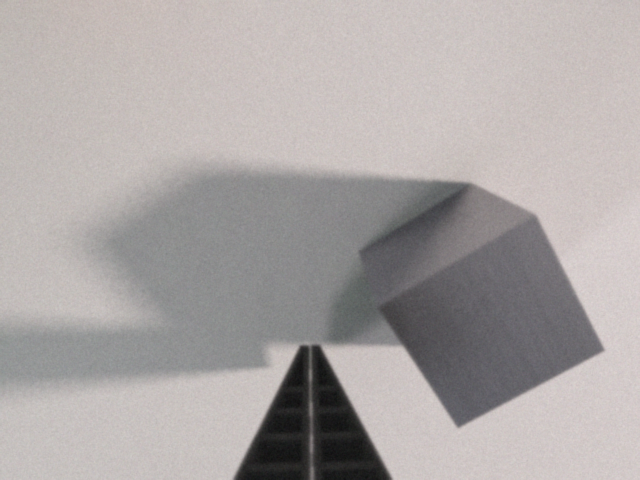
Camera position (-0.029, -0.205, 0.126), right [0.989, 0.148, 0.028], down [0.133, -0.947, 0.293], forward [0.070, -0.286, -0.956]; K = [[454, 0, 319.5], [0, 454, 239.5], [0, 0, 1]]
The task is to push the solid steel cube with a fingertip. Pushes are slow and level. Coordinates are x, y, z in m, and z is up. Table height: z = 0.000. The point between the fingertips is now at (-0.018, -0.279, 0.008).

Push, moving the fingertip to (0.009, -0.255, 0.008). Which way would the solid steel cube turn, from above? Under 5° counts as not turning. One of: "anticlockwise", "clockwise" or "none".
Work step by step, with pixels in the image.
The push goes from (310, 363) to (414, 301).
In the image, it goes mostly right.
The center of mass is at (465, 294). Projected to the push's height, it's at (452, 279).
The push's line passes through the center of mass.
Pushing right, through the center of mass, slides it with almost no turn.
Answer: none
